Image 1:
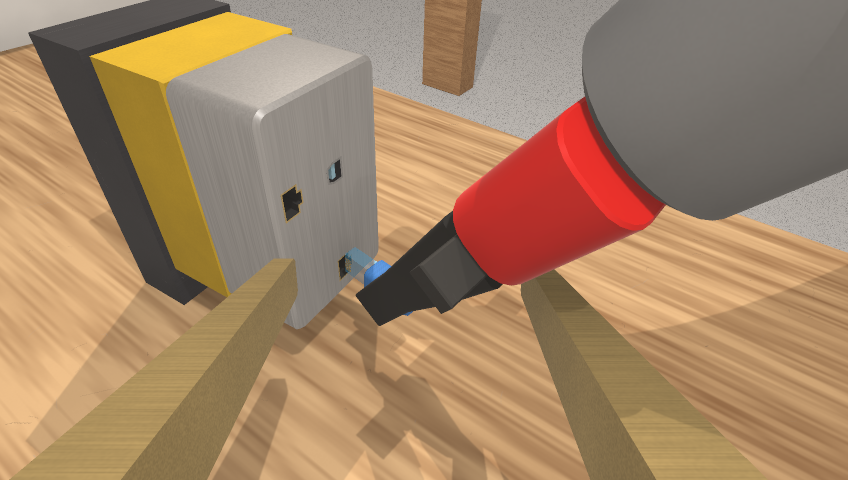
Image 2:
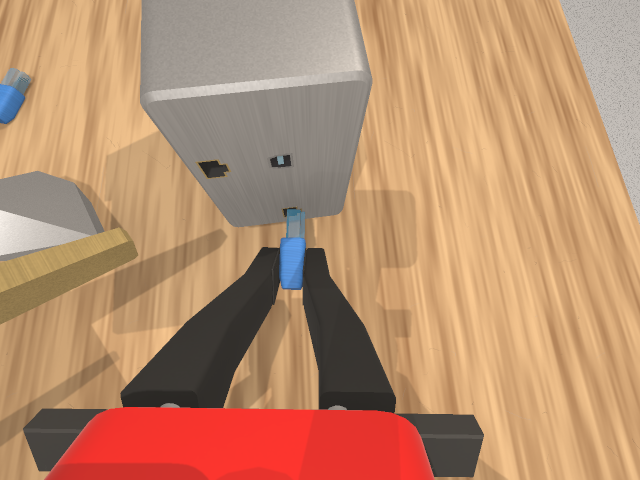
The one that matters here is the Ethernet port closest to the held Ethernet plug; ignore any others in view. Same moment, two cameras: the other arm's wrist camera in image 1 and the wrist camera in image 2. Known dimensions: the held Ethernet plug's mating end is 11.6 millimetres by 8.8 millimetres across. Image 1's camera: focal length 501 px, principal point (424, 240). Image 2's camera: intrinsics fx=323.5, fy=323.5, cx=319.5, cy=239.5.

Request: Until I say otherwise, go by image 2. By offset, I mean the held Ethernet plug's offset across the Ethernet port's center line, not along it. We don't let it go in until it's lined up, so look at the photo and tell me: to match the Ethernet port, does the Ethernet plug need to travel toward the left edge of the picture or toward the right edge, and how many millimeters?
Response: Toward the left edge, 2.2 mm
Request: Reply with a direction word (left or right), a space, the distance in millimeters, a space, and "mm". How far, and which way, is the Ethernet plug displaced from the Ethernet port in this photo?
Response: right 2.2 mm
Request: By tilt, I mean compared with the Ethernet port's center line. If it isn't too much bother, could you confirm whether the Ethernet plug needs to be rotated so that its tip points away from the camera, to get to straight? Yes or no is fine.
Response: Yes
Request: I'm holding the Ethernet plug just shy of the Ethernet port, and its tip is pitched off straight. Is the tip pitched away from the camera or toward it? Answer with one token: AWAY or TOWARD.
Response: TOWARD
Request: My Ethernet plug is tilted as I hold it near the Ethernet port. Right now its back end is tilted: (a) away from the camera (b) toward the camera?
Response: a
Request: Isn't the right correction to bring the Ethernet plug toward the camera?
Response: No
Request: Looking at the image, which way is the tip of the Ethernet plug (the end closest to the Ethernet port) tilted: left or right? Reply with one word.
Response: right
